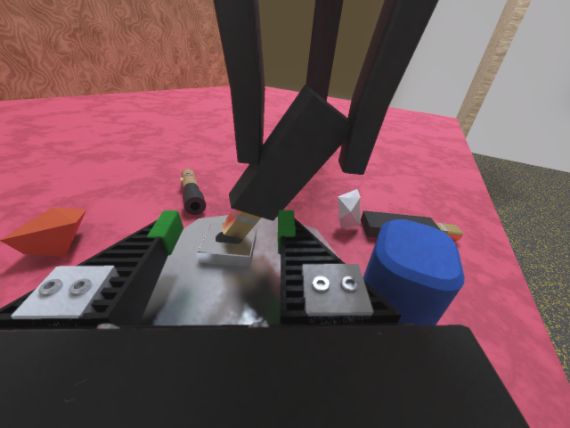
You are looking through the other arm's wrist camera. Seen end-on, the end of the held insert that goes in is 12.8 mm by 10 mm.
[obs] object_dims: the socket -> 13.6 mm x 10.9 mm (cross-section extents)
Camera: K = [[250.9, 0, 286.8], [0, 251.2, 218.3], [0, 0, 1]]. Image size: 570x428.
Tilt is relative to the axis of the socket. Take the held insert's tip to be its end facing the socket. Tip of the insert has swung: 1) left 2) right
1
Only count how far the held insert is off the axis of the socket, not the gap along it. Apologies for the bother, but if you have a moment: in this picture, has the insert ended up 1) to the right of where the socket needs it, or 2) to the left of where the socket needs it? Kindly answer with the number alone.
1
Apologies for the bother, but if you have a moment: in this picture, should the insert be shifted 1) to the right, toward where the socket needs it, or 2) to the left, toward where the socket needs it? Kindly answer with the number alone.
2
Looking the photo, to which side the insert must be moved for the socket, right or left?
Left
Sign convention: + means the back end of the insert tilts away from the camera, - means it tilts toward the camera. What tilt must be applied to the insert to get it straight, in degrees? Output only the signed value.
+11
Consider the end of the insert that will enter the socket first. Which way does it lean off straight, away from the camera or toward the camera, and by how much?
Away from the camera, 11°
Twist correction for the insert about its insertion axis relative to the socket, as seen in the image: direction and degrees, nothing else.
clockwise 22°
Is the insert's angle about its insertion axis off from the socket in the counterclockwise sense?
Yes.
